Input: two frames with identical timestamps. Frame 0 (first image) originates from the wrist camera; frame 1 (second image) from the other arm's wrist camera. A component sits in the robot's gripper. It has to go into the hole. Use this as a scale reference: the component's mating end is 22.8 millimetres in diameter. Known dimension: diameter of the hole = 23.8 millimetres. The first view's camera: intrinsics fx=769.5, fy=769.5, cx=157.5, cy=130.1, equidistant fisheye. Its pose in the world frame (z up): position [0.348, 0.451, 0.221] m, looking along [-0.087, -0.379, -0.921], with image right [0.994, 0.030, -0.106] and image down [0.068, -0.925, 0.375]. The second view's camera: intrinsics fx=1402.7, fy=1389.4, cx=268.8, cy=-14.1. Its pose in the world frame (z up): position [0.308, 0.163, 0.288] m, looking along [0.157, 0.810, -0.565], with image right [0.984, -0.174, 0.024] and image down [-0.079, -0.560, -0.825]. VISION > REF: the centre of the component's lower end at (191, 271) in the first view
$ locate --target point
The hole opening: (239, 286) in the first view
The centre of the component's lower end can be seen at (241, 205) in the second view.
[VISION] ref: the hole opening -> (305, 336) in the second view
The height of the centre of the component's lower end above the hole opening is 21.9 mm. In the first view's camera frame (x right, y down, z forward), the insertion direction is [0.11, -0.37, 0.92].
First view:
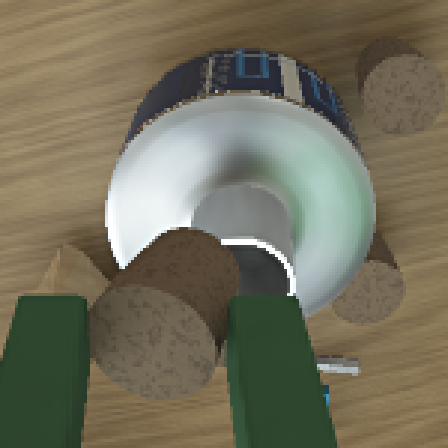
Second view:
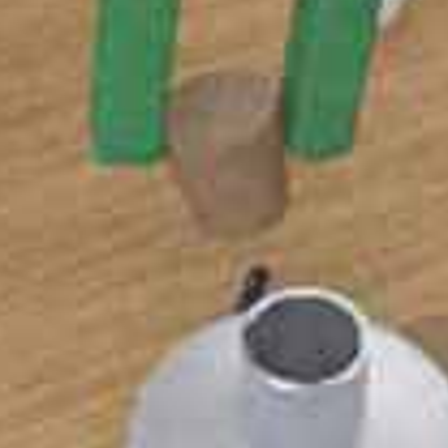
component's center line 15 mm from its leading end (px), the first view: (168, 311)
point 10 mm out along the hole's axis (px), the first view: (238, 310)
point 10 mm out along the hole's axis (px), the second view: (307, 302)
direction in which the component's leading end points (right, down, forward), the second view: [0.19, 0.80, 0.57]
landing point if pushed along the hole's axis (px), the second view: (240, 281)
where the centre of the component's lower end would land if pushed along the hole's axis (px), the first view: (197, 219)

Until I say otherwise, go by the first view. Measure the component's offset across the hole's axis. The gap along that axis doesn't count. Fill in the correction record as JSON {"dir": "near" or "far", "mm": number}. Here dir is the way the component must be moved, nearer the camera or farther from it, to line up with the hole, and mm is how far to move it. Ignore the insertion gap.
{"dir": "far", "mm": 17.2}

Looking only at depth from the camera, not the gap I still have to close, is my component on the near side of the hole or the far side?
It's on the near side.

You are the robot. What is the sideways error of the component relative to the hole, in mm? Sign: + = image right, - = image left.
-10.5 mm

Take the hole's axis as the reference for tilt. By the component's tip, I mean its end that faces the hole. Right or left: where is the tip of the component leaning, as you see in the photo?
right

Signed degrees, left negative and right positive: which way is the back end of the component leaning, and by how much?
-12°

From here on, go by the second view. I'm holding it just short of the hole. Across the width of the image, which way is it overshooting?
To the left.

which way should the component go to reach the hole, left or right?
right
